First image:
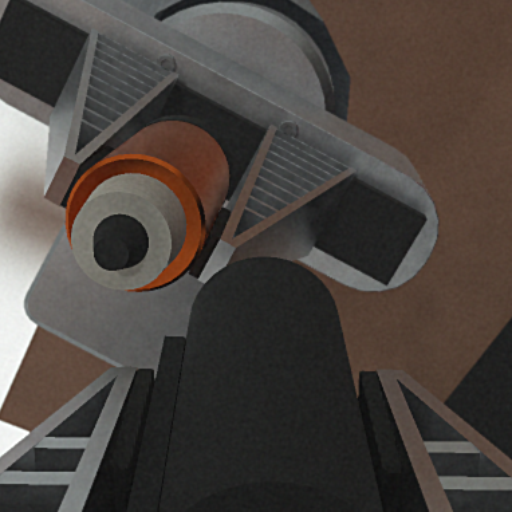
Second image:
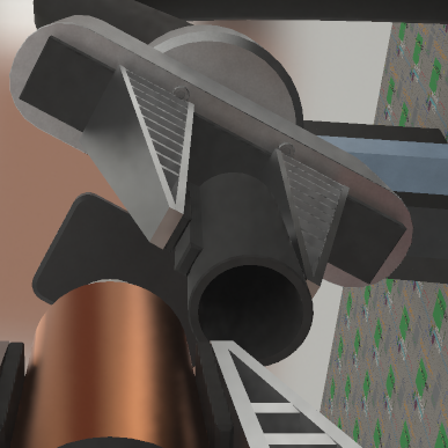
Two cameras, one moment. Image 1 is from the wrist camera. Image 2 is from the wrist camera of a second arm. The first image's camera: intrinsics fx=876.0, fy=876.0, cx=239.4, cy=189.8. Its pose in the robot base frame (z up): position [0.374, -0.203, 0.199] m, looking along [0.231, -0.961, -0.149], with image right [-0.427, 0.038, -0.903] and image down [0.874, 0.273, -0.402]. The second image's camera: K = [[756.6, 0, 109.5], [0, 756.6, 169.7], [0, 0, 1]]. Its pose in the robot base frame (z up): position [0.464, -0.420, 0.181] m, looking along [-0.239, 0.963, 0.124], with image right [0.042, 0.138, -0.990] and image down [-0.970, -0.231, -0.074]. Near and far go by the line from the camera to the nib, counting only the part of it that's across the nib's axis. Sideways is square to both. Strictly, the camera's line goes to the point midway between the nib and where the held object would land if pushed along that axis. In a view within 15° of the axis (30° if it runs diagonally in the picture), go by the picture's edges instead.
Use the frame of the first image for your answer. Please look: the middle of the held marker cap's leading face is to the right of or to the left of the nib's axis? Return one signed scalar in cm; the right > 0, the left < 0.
2.21

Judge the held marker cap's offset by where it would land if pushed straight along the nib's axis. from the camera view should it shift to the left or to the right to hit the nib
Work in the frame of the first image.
to the left

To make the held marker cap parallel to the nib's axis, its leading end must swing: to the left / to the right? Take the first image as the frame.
Right

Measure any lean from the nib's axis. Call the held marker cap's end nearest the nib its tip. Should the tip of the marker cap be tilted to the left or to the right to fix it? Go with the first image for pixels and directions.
The tip should be tilted to the right.

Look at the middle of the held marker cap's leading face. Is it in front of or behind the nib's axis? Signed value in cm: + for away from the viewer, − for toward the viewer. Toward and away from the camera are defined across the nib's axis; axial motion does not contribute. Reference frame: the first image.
0.01

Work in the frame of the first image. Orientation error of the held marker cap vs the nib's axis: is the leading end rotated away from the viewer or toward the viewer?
Toward

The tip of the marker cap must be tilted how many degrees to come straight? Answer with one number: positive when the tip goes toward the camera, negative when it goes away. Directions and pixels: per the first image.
-2°
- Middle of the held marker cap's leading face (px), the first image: [264, 326]
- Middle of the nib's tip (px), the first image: [111, 253]
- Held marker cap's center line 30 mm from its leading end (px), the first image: [268, 458]
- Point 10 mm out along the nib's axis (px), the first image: [91, 277]
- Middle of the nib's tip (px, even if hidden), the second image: [109, 307]
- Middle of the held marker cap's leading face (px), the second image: [250, 313]
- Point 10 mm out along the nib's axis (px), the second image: [109, 282]
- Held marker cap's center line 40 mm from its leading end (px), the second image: [234, 227]
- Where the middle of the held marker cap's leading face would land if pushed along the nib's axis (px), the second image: [251, 316]
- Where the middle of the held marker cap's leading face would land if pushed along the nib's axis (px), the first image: [264, 323]

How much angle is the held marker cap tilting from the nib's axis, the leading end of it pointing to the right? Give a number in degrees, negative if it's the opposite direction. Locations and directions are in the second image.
-6
